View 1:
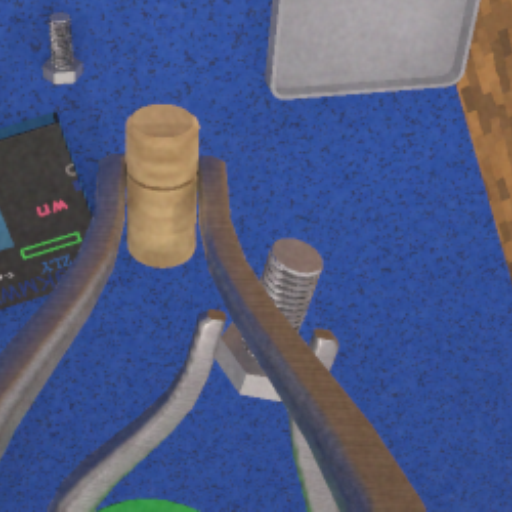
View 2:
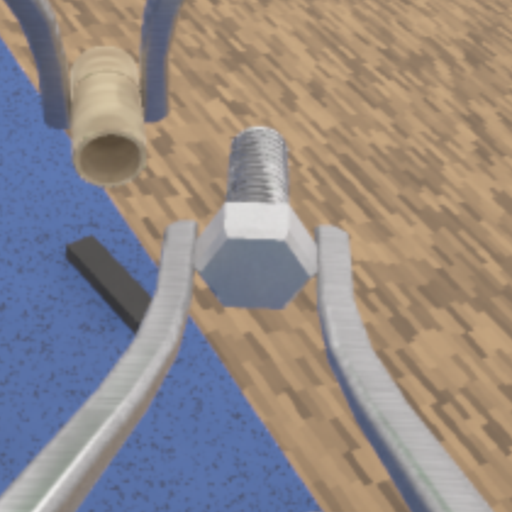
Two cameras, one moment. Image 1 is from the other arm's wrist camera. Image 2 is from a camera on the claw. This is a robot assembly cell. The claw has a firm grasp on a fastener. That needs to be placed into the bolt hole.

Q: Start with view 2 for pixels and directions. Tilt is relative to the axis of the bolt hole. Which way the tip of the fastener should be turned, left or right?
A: It should be turned to the left.
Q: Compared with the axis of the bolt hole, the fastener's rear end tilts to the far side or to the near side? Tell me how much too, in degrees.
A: 1.4 degrees to the near side
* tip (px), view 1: (297, 255)
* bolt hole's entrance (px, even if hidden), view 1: (161, 245)
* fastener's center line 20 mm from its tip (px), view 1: (274, 321)
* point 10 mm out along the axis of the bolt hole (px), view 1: (160, 280)
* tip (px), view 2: (259, 149)
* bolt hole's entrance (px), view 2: (110, 159)
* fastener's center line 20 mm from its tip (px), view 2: (256, 214)
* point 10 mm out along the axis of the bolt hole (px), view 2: (112, 191)
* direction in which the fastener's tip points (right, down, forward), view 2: [0.05, -0.54, 0.84]
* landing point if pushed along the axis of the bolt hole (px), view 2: (258, 145)
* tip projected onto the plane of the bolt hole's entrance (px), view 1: (297, 250)
